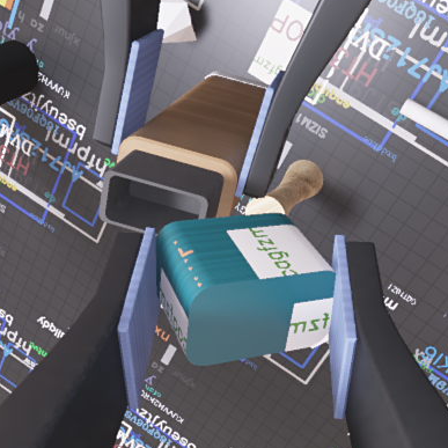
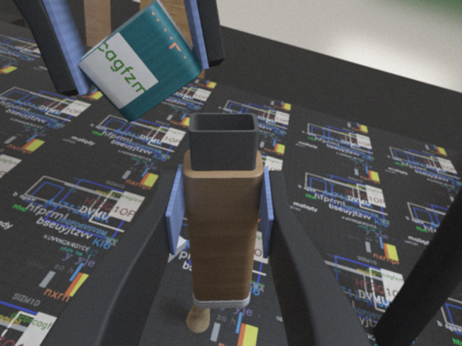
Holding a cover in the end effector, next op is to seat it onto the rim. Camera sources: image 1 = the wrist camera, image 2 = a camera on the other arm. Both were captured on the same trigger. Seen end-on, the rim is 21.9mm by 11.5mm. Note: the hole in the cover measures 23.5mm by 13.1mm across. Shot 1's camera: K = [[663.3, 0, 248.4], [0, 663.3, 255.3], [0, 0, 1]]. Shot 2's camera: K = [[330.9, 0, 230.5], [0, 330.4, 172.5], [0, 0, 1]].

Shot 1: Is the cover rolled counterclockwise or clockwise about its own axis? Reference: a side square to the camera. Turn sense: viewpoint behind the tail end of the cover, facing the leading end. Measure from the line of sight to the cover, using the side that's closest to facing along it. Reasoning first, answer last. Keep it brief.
Across its leading end, its midline runs from (153, 261) to (287, 246)
Square to the camera, that would run from (162, 293) to (282, 214)
So it's rolled about 33° clockwise
=> Clockwise
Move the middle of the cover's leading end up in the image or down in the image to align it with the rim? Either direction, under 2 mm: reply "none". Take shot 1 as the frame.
Up
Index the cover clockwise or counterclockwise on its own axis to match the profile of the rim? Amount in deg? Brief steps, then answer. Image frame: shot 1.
Across its leading end, its midline runs from (153, 261) to (287, 246)
Matched to the rim, that would run from (153, 254) to (285, 252)
So it's rolled about 6° counterclockwise
=> Clockwise, 6°
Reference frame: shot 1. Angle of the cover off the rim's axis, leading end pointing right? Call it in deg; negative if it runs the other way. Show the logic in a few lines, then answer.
Leading end at (222, 253)
10 mm back along its center line: (242, 284)
If it were straight, that would be at (210, 277)
The difference has a component of 30.1 px right
At about 5.64 px/mm, that's 30.1 / 5.64 = 5.3 mm
Its tail end leans asin(5.3 / 10) = 32° that way, so its leading end points left
=> -32
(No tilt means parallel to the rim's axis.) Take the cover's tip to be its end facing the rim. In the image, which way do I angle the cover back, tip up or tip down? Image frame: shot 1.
Tip down
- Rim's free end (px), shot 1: (152, 209)
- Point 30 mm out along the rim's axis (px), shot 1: (95, 274)
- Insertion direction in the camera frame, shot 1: [0.18, -0.42, 0.89]
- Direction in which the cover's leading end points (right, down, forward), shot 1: [-0.38, -0.53, 0.76]
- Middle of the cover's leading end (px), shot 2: (165, 90)
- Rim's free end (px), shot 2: (223, 121)
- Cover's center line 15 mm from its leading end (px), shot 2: (130, 46)
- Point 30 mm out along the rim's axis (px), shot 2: (225, 22)
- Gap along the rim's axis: 10.8 mm
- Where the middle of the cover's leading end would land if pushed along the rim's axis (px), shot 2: (168, 122)
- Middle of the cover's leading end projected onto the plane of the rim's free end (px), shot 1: (234, 231)
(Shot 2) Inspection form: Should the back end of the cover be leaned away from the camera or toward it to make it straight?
The back end should be leaned 5° toward the camera.
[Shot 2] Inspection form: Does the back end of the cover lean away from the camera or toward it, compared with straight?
The back end leans 5° away from the camera.
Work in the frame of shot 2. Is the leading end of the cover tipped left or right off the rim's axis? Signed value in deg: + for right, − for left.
34
